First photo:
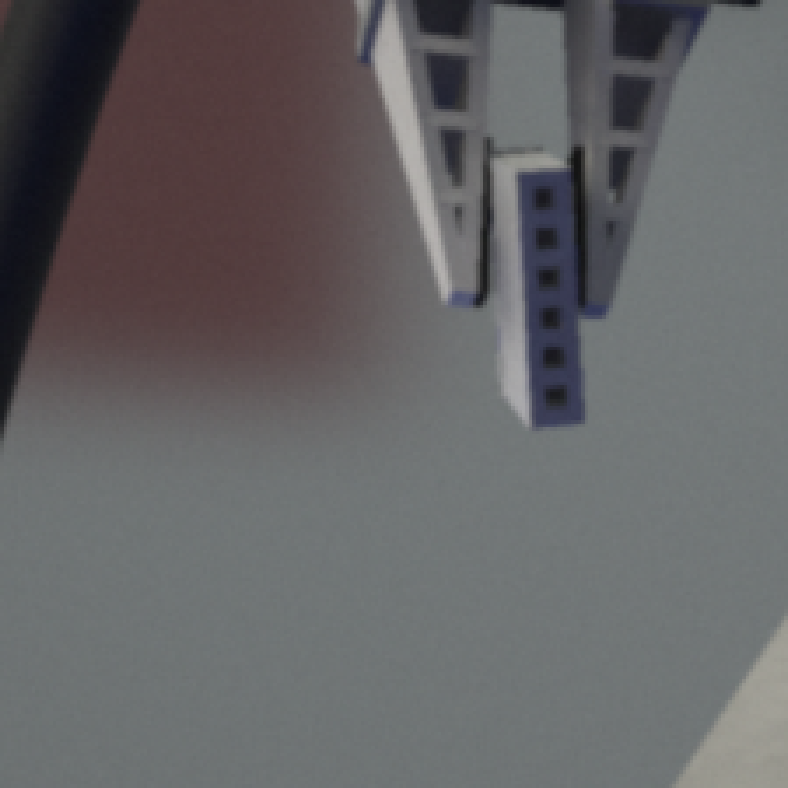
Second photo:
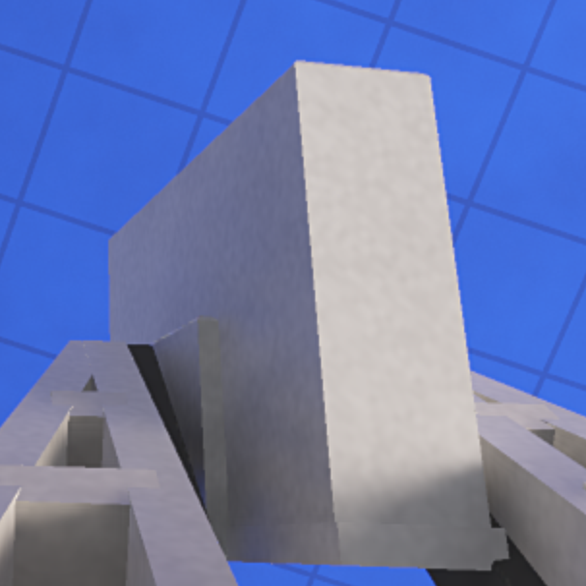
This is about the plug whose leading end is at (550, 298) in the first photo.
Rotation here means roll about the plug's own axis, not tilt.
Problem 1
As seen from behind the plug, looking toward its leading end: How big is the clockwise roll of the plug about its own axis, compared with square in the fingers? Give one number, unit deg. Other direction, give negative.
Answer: 10.4
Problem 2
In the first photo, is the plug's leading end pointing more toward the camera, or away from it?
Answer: Toward
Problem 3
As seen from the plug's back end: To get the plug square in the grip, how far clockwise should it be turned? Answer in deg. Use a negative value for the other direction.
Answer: -10.4
